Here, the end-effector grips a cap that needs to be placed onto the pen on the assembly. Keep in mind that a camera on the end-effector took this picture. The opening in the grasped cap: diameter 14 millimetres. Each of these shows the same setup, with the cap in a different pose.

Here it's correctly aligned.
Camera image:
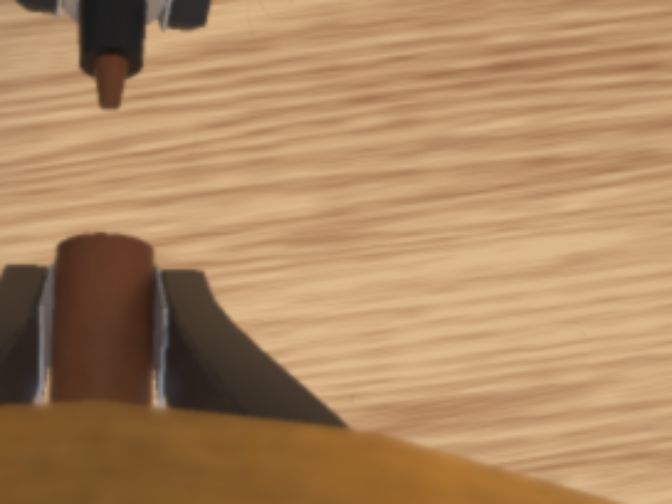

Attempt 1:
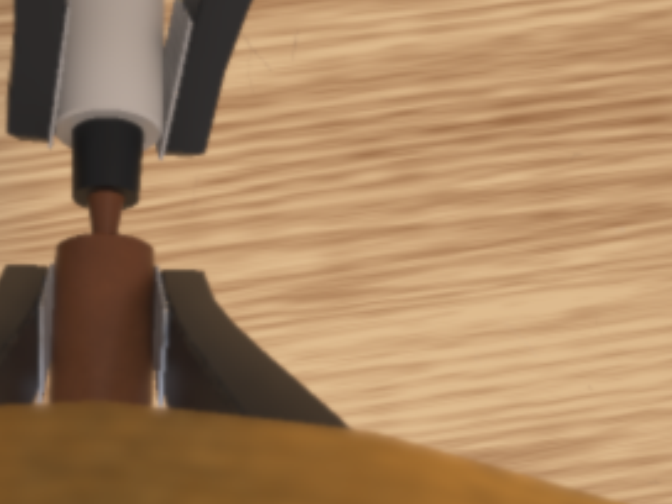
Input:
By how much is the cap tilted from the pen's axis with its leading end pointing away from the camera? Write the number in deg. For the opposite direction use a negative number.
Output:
0

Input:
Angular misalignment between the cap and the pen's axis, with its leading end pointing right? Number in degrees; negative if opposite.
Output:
0

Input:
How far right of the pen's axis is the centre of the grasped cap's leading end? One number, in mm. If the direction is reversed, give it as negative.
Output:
0

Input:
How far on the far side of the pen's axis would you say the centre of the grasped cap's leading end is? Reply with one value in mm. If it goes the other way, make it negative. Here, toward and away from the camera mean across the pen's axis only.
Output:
0

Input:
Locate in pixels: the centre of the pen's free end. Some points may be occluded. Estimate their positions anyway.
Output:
(104, 243)

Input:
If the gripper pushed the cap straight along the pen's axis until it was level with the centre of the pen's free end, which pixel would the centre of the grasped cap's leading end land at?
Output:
(105, 243)

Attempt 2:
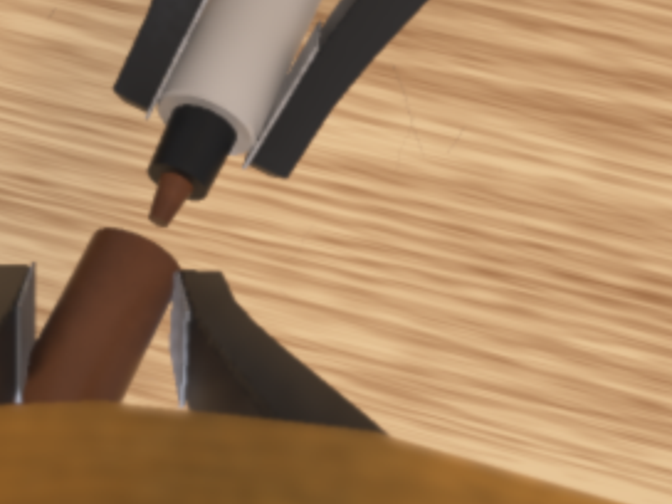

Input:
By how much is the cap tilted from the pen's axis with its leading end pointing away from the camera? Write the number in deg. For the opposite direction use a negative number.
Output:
4

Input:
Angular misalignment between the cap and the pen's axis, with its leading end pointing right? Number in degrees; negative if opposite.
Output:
1

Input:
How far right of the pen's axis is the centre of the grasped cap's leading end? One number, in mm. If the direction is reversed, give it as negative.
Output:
-1

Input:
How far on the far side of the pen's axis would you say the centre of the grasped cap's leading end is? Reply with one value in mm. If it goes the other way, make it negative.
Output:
-2

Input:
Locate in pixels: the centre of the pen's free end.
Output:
(157, 221)

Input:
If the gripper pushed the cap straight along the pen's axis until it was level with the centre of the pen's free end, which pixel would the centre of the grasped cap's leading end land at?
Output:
(156, 215)

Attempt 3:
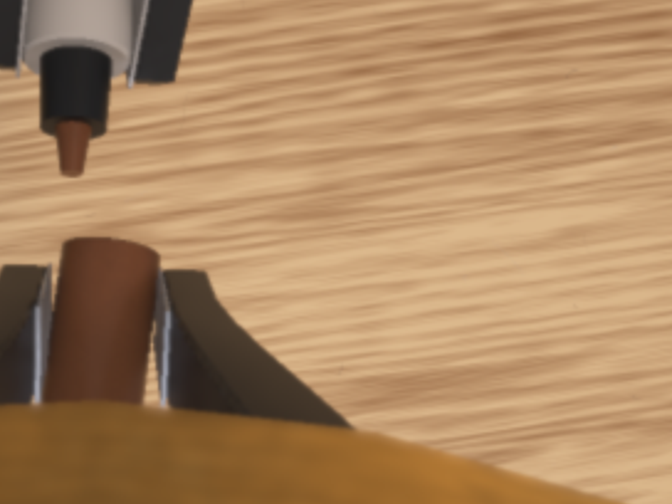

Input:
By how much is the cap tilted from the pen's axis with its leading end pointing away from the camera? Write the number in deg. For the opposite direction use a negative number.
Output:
0

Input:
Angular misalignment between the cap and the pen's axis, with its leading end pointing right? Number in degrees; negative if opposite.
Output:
5

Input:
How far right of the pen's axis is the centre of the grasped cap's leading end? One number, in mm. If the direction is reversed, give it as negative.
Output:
7

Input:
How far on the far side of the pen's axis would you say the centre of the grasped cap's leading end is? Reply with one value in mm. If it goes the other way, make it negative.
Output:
0

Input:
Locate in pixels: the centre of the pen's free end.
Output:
(71, 174)

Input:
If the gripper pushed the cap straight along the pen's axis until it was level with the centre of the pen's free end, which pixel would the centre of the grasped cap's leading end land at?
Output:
(113, 176)

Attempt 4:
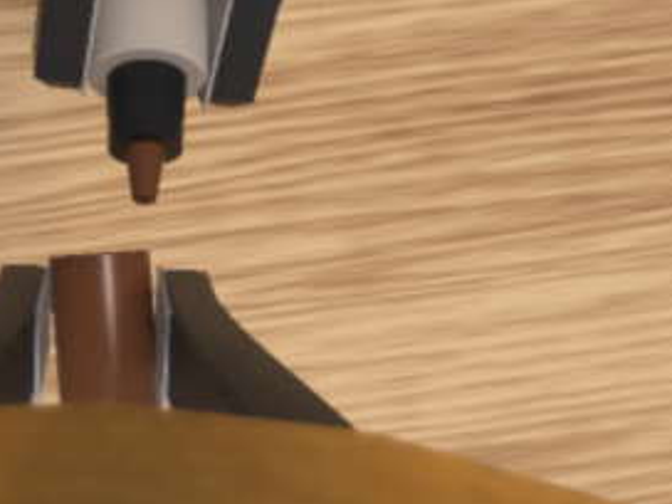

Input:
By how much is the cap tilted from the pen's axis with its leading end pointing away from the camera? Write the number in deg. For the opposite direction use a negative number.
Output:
-19

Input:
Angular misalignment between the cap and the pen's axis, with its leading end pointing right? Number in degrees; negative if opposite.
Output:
-6

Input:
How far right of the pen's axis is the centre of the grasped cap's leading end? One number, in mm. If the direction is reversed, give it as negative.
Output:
-7

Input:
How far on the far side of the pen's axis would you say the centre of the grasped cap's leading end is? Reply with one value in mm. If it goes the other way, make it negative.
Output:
14

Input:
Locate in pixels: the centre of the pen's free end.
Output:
(144, 199)

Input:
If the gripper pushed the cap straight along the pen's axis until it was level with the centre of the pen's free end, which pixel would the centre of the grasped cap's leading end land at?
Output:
(99, 229)

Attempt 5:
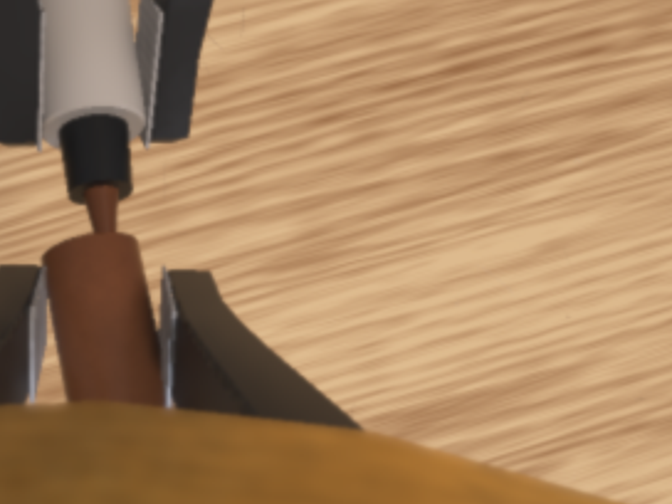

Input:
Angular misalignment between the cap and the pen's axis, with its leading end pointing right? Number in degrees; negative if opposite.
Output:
-5

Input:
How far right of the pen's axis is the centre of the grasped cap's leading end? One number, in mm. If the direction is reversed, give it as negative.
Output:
-3

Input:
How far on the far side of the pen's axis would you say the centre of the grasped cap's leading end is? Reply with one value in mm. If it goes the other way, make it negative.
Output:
-4

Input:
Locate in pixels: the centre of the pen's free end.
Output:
(105, 236)

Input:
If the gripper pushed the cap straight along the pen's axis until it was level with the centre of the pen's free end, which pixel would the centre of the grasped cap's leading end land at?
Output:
(87, 230)

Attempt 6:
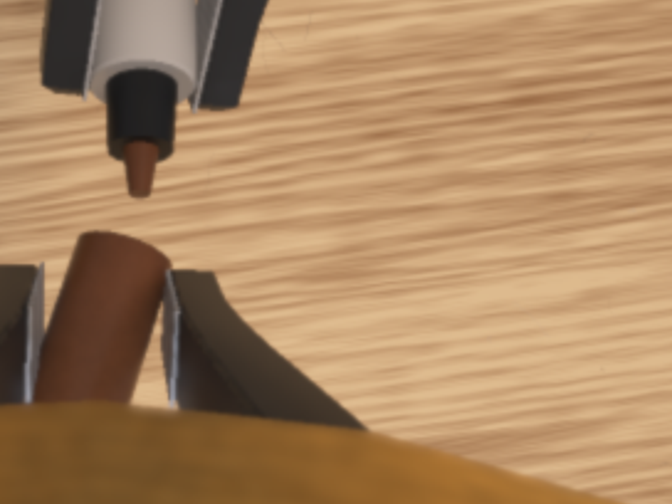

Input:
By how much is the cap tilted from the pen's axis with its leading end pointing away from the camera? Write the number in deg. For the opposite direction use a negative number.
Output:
1

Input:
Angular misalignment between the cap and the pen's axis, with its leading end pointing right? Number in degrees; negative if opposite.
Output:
16

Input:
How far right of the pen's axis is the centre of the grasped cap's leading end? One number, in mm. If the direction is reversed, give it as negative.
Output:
-2

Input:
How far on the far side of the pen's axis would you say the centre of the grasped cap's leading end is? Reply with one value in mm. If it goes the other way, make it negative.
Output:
1

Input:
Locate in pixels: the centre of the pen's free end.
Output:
(139, 194)

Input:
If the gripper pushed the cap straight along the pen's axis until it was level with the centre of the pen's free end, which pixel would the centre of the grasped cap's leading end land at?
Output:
(126, 197)

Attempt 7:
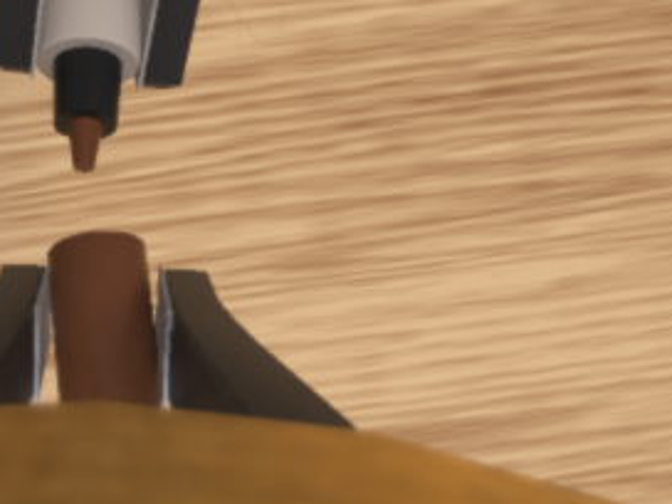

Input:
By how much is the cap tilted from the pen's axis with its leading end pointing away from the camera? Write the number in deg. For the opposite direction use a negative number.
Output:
3

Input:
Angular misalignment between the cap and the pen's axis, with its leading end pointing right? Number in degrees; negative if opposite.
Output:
-7

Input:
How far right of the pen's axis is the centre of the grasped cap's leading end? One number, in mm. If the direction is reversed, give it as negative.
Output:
3

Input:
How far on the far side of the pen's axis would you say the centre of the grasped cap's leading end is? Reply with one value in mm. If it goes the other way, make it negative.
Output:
-2

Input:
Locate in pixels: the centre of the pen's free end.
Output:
(83, 167)

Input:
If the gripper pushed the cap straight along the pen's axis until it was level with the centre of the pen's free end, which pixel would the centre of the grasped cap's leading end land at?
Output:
(99, 164)
